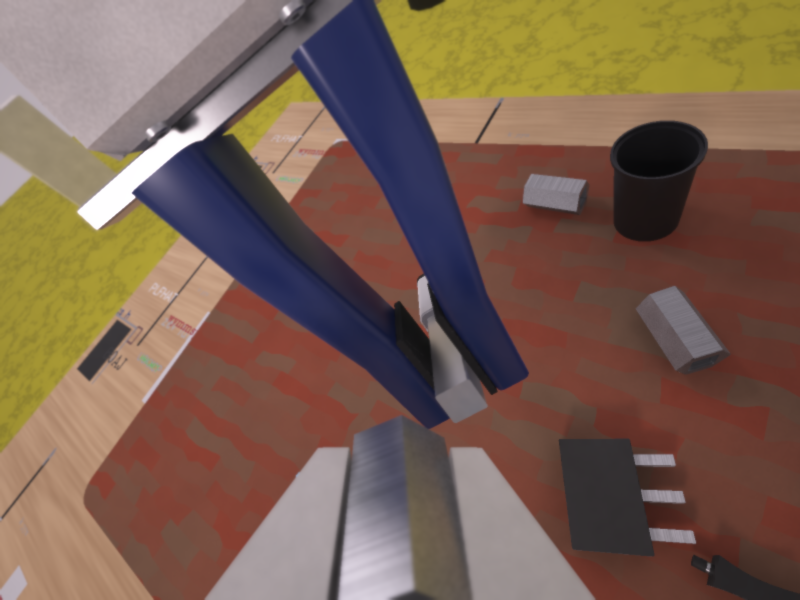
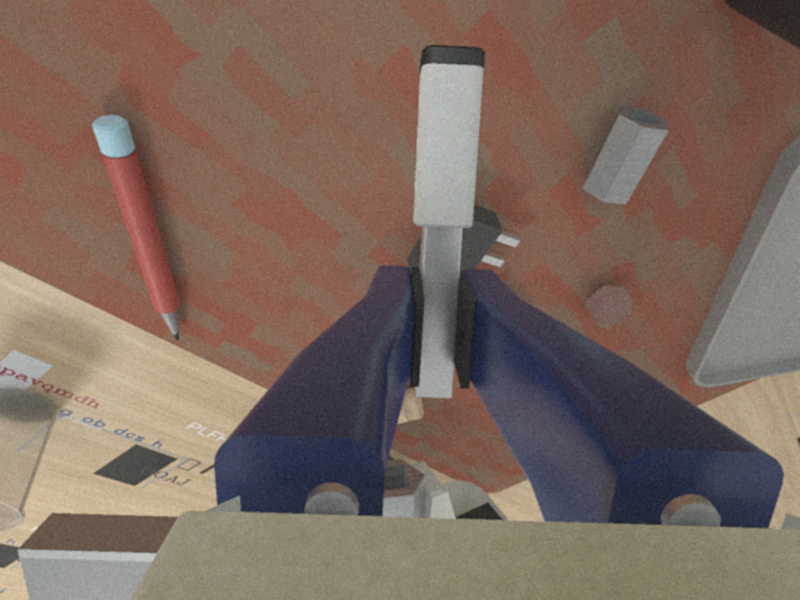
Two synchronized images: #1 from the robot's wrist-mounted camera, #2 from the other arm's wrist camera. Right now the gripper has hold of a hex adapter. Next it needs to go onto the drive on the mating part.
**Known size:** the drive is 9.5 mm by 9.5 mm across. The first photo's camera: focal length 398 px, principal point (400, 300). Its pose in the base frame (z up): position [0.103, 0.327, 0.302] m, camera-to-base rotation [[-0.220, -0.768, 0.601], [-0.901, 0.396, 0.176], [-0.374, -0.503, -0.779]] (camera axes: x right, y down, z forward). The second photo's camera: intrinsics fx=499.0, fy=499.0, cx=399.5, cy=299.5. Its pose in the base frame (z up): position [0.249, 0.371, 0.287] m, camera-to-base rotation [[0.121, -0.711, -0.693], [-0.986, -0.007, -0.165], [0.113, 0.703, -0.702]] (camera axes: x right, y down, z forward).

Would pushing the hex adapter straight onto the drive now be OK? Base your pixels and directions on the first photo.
No. Swing the hex adapter's tail end 3° to the left, pivoting on its leading end. Turn it 8° anticlockwise, as seen from its tail end. Shift the hex adapter 1.5 cm to the right and 0.4 cm away from the viewer. Then guide it straight on.
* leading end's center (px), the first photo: (397, 455)
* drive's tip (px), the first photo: (461, 401)
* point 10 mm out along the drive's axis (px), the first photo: (467, 429)
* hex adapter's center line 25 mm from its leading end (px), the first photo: (404, 593)
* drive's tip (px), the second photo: (432, 390)
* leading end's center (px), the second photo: (388, 477)
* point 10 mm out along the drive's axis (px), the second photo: (430, 424)
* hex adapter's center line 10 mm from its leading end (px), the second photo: (389, 511)
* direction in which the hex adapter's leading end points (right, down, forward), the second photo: [0.00, -0.97, -0.24]
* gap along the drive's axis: 2.0 cm
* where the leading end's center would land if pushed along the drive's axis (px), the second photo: (391, 404)
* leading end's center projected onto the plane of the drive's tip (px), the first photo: (399, 392)
